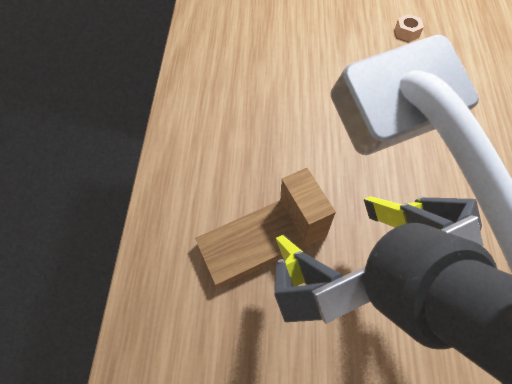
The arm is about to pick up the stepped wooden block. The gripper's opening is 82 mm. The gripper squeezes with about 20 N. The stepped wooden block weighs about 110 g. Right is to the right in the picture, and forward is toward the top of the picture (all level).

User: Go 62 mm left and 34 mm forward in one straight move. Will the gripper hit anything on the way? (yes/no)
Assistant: yes
